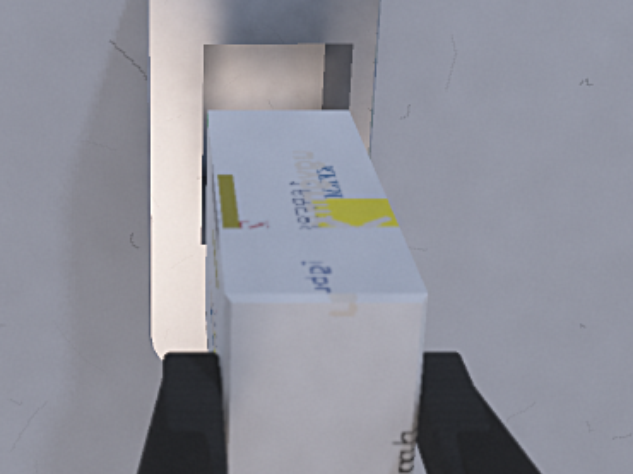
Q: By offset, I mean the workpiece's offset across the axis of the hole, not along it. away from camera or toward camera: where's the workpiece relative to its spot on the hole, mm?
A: away from camera, 1.0 mm
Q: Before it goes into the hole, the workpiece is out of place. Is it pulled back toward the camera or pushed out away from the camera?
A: Pushed out
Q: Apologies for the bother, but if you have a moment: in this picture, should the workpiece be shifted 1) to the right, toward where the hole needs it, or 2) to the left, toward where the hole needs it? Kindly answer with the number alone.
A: 1
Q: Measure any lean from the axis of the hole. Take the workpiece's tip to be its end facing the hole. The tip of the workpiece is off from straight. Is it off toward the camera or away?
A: away
